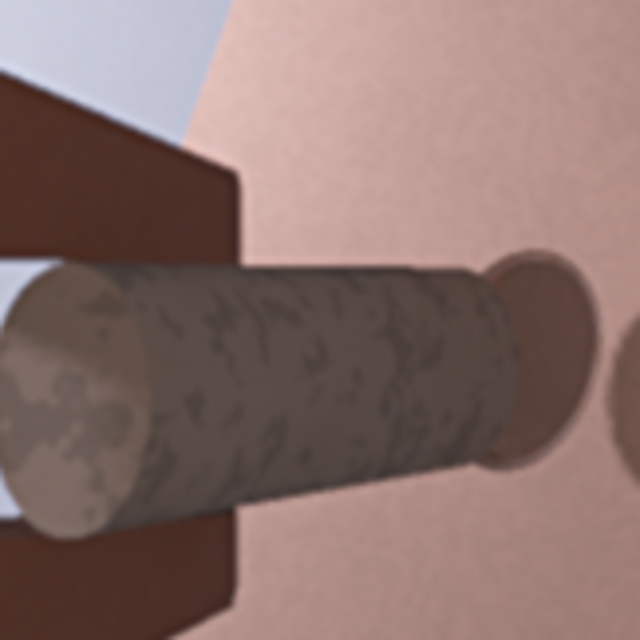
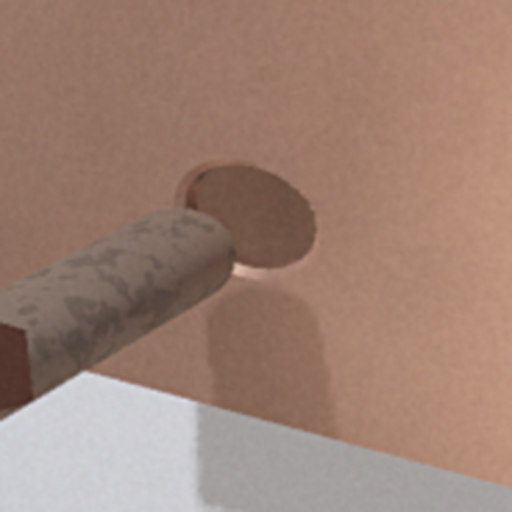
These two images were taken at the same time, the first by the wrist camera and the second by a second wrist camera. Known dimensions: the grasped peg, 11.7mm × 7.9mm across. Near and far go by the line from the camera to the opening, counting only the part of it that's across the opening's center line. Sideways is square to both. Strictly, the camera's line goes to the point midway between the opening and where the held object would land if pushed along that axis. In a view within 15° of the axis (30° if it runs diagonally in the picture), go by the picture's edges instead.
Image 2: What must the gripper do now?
Twist the grasped peg 21 deg clockwise, as seen from its rear end. Then guide it straight in.
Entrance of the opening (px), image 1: (517, 360)
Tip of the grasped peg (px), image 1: (455, 367)
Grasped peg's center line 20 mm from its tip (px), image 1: (310, 379)
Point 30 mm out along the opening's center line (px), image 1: (314, 378)
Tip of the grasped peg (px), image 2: (175, 256)
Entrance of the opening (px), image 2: (244, 219)
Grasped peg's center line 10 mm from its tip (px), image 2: (102, 297)
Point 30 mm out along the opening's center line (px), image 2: (24, 342)
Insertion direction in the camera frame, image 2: [0.62, -0.32, 0.72]
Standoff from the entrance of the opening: 10 mm
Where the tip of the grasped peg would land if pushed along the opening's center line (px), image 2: (244, 218)
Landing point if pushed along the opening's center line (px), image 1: (516, 361)
